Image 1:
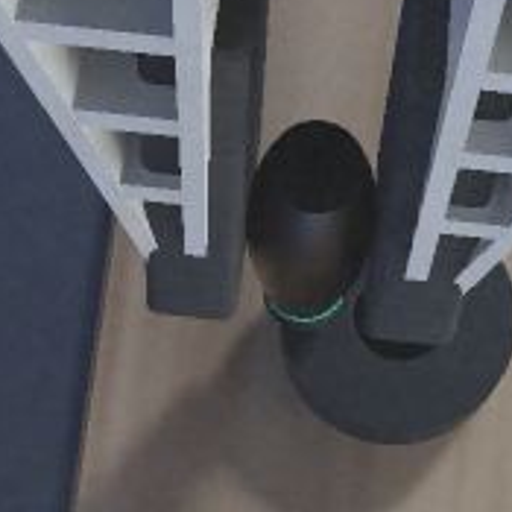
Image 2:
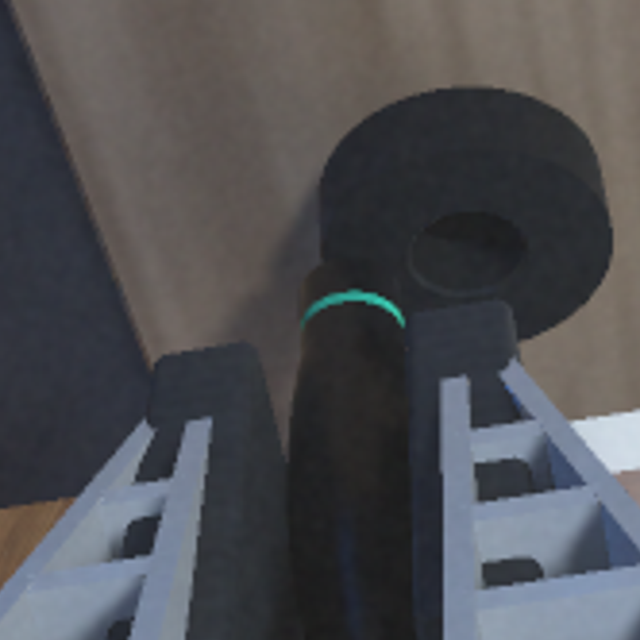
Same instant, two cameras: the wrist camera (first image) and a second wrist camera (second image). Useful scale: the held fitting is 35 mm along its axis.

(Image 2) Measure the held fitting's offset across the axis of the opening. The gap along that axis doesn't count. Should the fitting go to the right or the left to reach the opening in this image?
The right
